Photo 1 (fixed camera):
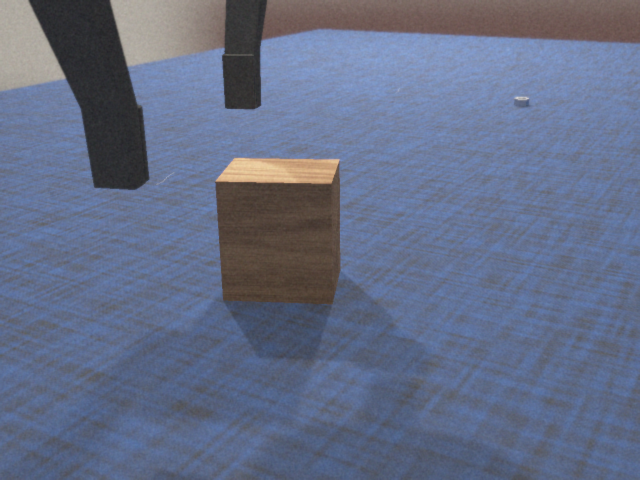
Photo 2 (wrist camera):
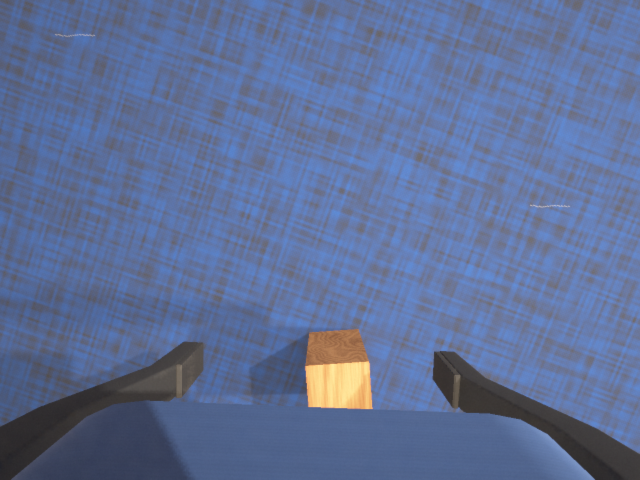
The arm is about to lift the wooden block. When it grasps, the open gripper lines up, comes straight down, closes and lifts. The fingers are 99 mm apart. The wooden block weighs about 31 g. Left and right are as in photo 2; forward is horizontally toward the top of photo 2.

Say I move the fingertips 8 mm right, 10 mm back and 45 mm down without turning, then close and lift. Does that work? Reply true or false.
true
